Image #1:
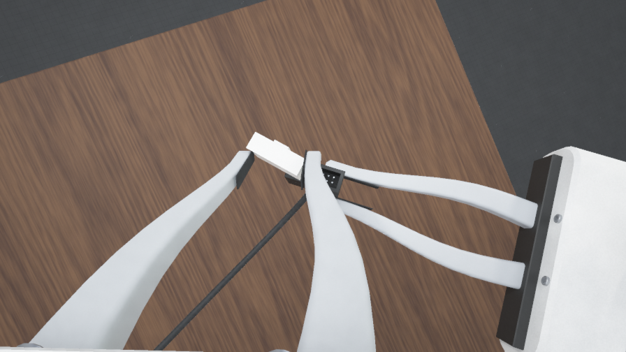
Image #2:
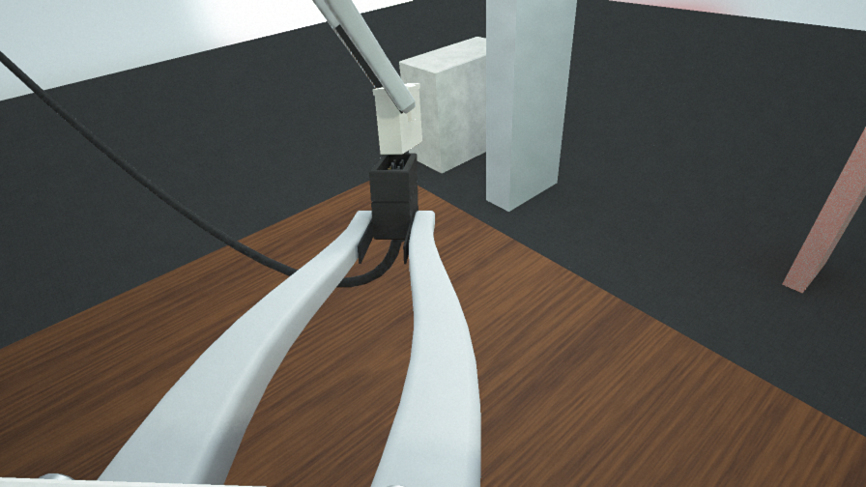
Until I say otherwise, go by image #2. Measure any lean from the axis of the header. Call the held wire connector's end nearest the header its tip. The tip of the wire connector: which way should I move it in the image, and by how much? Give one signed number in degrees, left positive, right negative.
2°
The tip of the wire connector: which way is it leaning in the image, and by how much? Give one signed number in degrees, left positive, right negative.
-2°
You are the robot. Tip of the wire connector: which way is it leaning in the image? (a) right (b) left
a
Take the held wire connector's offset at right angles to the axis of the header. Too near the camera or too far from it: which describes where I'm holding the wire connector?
Too far from it.
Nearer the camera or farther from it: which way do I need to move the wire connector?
Nearer the camera.
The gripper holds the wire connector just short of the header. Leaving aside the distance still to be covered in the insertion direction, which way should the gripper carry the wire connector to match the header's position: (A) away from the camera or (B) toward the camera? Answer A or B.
B
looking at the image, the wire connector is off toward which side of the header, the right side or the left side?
the right side
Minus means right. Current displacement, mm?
-3.1 mm
